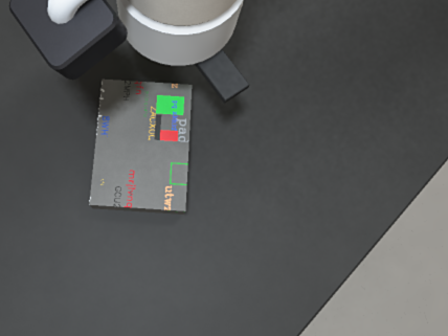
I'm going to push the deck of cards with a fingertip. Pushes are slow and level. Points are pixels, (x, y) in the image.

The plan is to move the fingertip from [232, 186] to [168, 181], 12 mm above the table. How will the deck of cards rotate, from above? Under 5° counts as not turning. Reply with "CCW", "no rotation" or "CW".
CW
